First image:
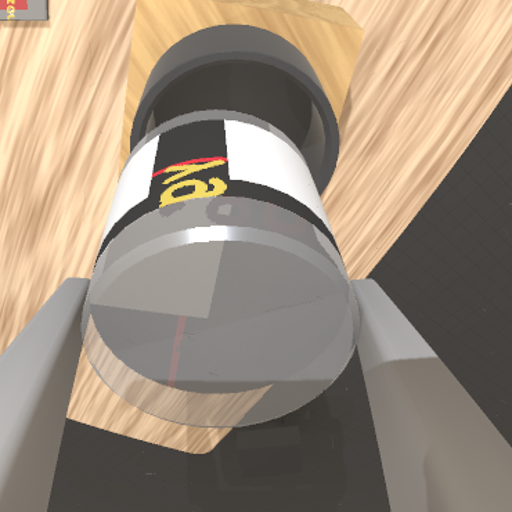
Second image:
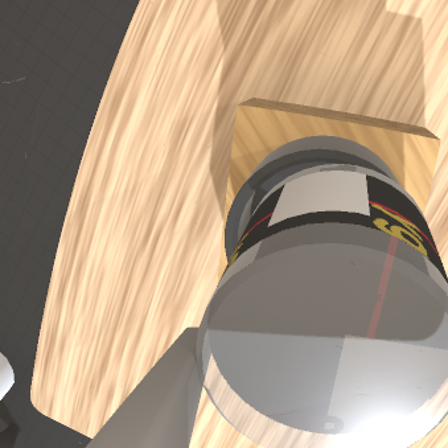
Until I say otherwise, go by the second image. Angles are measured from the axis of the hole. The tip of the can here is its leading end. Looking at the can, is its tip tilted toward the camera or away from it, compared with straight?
toward
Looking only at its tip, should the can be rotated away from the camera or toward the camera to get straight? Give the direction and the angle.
Away from the camera, 3°
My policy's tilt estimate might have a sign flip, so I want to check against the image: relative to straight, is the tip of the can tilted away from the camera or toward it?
The tip is tilted toward the camera.
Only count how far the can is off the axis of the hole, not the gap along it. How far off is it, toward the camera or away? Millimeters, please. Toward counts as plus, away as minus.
+6 mm
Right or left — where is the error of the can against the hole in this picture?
Right
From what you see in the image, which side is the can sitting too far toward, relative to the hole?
The right
